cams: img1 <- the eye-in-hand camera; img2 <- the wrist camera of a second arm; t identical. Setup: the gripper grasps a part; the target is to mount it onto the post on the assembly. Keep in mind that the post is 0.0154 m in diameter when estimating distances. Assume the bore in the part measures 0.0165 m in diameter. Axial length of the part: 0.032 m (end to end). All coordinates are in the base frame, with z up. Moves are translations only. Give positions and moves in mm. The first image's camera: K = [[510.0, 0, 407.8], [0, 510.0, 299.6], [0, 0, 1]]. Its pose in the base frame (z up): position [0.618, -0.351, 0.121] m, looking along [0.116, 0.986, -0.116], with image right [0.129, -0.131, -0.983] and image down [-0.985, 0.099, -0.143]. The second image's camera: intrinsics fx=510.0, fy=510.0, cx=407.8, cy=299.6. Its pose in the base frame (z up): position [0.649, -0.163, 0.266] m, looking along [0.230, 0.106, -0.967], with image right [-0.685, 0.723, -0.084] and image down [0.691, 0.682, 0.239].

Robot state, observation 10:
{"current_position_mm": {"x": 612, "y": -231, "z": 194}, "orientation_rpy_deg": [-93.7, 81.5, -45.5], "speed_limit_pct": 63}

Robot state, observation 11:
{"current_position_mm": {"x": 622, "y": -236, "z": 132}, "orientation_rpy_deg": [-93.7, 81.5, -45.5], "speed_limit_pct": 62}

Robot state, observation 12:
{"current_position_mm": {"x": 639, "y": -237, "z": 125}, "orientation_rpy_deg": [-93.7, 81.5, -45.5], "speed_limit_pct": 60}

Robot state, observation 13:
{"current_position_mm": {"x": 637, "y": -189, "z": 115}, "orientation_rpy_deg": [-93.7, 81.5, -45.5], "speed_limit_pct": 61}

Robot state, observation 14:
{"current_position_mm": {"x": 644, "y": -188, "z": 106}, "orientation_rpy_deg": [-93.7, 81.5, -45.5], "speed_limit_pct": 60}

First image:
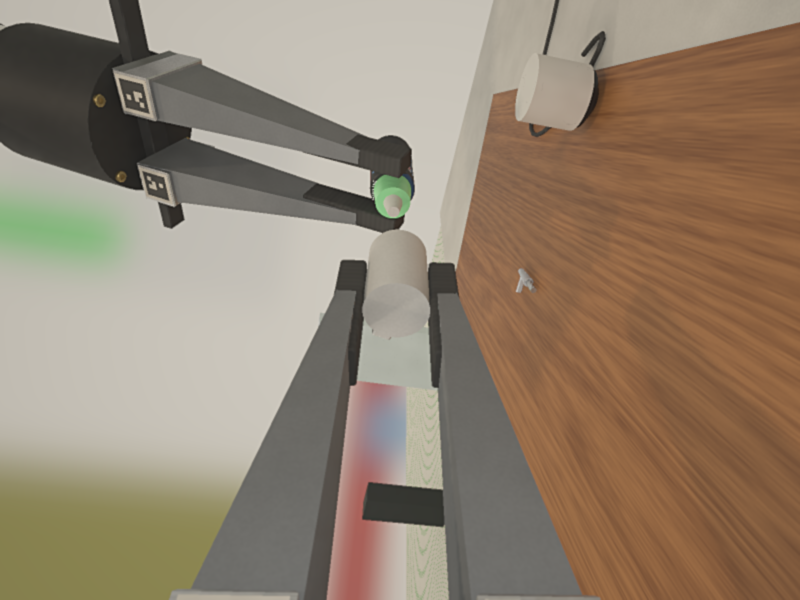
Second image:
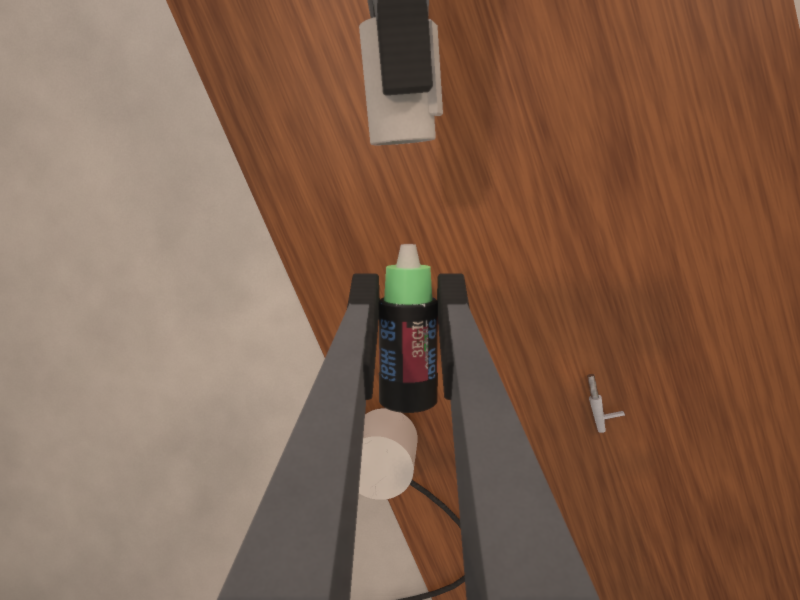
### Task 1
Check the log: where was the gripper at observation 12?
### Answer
{"x": 639, "y": -237, "z": 125}
